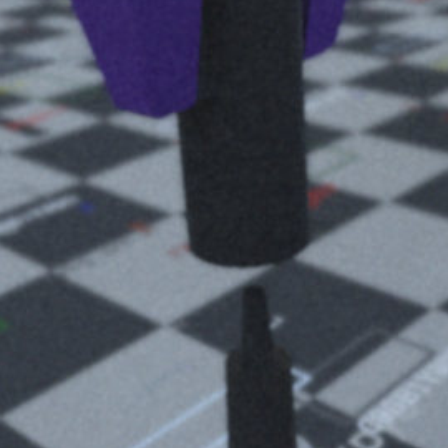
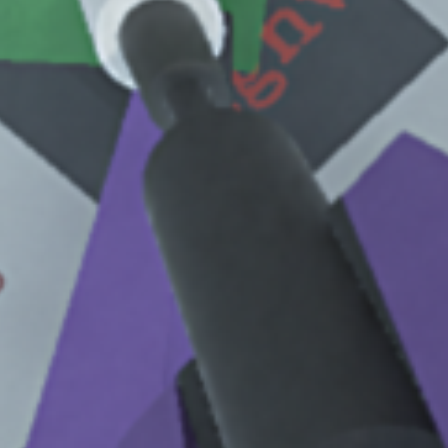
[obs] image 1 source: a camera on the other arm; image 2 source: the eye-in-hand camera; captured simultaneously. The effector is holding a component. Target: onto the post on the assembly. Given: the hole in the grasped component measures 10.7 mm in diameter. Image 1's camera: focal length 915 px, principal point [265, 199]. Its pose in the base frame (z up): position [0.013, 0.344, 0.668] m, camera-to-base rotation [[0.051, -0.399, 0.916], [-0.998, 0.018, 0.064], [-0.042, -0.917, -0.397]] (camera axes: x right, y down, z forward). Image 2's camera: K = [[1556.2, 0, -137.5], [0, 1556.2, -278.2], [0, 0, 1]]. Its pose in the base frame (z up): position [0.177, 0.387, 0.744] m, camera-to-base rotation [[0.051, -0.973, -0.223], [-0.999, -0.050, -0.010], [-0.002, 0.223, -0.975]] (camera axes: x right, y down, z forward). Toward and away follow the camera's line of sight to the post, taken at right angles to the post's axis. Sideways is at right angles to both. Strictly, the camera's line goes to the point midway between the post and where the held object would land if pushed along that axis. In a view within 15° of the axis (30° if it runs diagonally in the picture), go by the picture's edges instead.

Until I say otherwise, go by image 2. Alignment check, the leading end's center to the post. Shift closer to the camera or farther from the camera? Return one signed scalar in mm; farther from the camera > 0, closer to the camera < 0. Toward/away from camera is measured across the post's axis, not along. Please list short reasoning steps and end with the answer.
Image 2: leading end at [223, 183], post at [210, 149]
Image 1: leading end at [249, 243], post at [254, 290]
Let g be the gap along the axis, d the offset away from image 2's camera, and s the offset to the right in image 2
s ≈ -0.1 mm
In image 2 it looks 2.9 mm out along the axis: 0.51 g + 0.86 d = 2.9
In image 1 it looks 5.5 mm out along the axis: 0.87 g - 0.45 d + 0.18 s = 5.5
Solving: g = 6.2 mm, d = -0.3 mm
Answer: +0.3
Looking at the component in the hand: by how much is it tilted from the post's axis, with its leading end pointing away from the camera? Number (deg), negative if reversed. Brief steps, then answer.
If it were straight, the component would be seen about 32° from end-on
It's seen about 29° from end-on
Its tail end leans 32 - 29 = 3° closer to the camera, so its leading end points farther from the camera
Answer: +3
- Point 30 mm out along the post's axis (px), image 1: [241, 44]
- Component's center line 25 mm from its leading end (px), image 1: [235, 30]
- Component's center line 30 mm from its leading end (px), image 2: [316, 389]
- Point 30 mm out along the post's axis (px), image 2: [300, 354]
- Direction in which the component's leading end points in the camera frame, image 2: [0.02, -0.18, 0.98]
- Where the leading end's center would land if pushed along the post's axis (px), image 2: [208, 148]
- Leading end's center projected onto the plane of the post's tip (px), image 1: [252, 290]
